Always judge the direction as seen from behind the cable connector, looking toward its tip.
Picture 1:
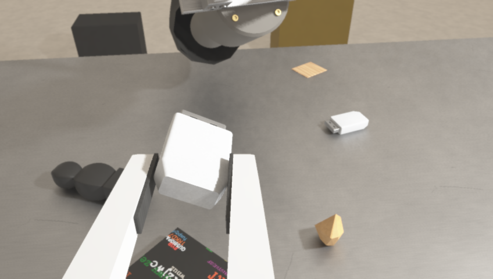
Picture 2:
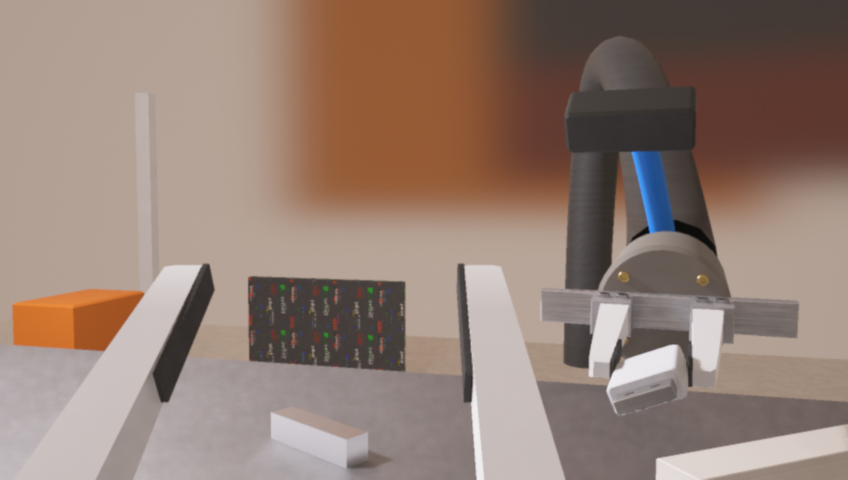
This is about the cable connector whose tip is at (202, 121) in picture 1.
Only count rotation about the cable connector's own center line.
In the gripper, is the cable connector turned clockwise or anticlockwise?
Clockwise
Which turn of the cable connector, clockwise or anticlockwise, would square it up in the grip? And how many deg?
23° anticlockwise
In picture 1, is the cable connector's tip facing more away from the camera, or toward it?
Away
